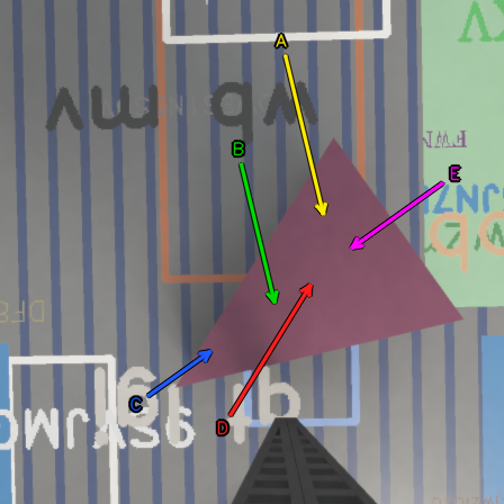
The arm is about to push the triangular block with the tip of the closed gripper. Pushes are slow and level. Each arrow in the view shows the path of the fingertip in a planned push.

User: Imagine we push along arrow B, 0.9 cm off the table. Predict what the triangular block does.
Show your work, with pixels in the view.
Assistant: The push goes from [241, 164] to [274, 301].
In the view, it goes mostly down.
The center of mass is at [316, 280].
The push's line passes left of the center of mass.
Pushing down, left of the center of mass, turns it counterclockwise.
Answer: It slides, and turns counterclockwise by about 25° (seen from above).
